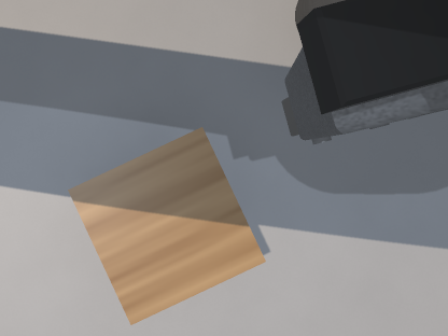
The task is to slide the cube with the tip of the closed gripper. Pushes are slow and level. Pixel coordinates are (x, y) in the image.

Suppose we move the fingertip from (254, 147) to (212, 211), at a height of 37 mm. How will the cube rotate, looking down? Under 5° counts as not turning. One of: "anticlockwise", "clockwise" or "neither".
clockwise
